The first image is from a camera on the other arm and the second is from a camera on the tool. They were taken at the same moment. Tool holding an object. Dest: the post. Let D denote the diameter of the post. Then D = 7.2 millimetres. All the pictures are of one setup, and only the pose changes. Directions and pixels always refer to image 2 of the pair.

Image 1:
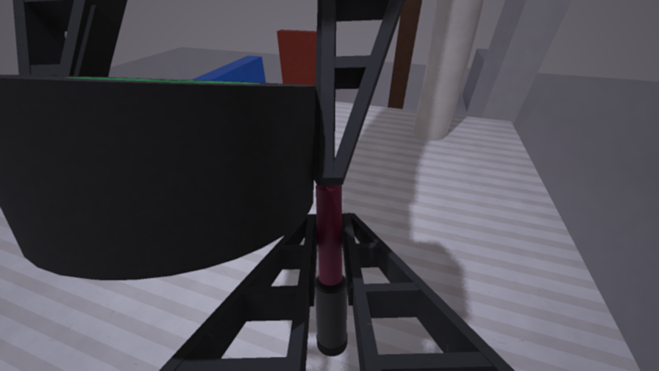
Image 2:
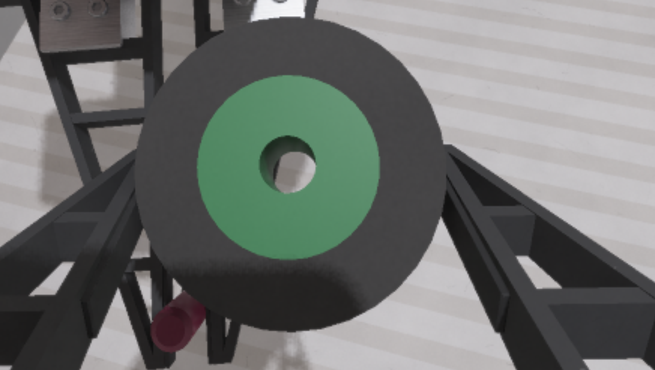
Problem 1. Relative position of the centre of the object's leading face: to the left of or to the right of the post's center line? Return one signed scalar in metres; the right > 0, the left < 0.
0.021
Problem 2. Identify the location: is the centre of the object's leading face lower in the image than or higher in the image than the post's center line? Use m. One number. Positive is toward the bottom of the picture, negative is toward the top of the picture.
-0.026
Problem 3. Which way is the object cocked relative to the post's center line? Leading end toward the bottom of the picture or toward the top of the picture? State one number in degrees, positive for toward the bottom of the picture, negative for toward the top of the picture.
2
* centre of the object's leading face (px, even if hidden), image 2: (295, 174)
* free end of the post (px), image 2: (170, 331)

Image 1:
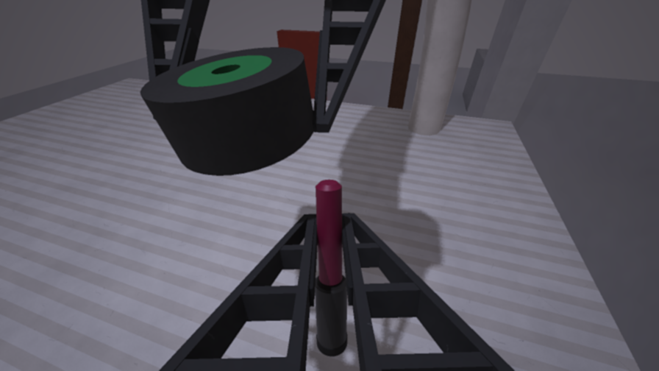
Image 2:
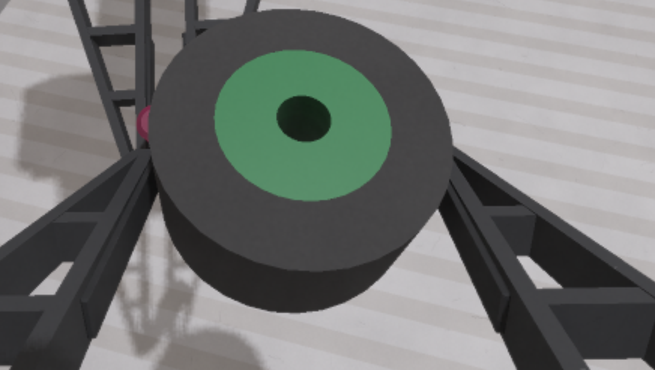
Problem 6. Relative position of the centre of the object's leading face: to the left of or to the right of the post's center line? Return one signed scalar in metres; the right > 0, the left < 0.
0.025
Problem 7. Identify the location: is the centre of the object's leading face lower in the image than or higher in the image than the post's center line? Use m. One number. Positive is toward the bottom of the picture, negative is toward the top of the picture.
0.012
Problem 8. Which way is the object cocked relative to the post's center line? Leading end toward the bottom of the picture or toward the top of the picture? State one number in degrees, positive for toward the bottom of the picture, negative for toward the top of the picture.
21
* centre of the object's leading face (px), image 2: (287, 183)
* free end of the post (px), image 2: (153, 121)

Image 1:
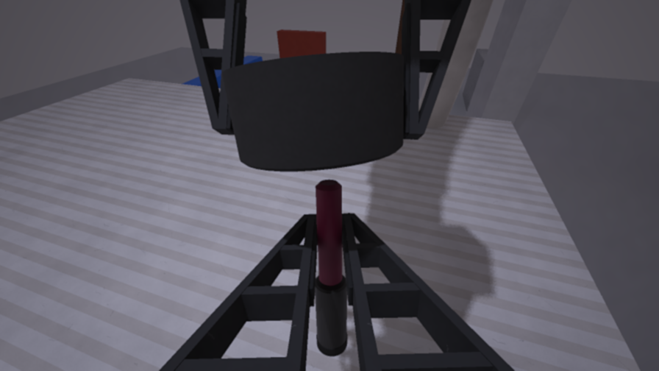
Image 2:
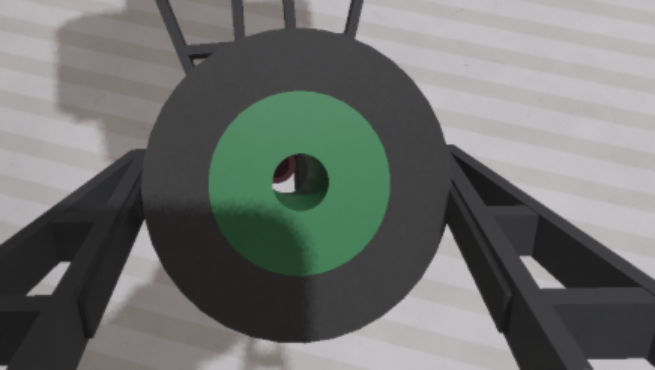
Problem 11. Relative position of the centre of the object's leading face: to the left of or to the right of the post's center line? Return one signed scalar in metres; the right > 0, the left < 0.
0.002
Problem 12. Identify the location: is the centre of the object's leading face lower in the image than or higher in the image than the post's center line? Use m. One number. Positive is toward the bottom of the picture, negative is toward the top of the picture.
0.000
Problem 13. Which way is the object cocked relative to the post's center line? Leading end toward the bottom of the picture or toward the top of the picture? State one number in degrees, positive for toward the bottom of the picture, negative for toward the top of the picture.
0
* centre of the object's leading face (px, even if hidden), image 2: (286, 170)
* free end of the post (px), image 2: (276, 164)

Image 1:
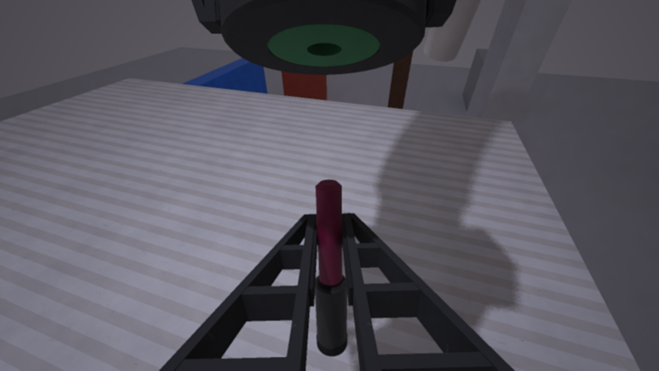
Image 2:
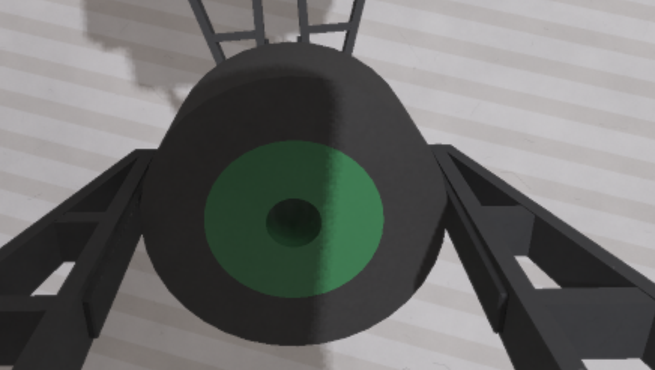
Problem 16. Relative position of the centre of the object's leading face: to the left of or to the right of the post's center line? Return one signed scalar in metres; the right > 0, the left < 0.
0.000
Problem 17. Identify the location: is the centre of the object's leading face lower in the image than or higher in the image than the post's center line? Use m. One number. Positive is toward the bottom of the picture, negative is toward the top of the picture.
-0.004
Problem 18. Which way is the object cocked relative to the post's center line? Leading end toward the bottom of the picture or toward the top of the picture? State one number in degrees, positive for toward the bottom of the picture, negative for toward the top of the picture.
-11
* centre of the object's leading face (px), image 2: (291, 159)
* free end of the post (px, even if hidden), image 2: (290, 141)
